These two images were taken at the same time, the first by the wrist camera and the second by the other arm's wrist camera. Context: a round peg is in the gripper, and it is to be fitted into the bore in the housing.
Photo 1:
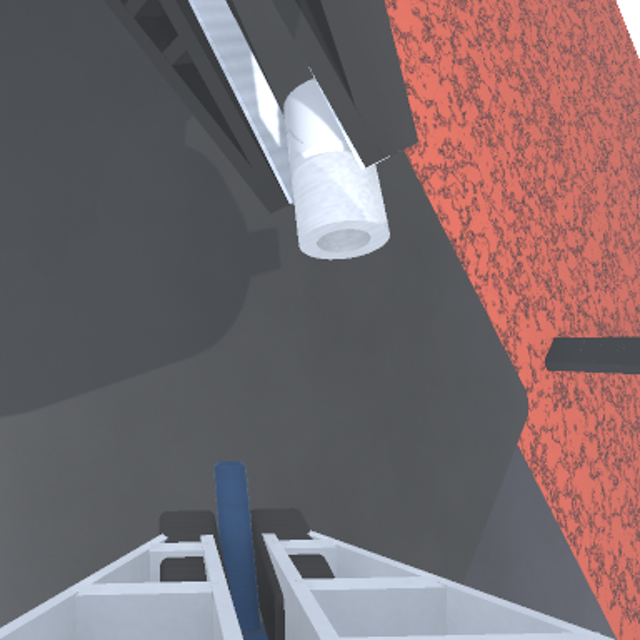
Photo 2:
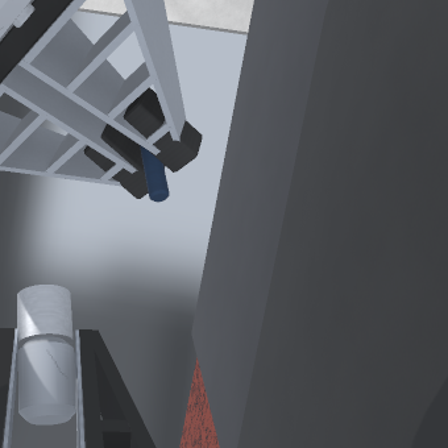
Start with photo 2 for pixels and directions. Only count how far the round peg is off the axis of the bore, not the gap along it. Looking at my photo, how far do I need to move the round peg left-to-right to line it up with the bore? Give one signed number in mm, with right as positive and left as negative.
-26.5 mm
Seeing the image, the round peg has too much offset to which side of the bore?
The right
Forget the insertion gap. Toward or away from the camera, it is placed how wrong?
Too far away from the camera
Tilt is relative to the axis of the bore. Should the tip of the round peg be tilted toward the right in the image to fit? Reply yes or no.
no
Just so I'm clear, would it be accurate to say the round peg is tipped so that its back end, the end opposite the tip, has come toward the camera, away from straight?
No
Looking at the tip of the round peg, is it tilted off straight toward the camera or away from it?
Toward
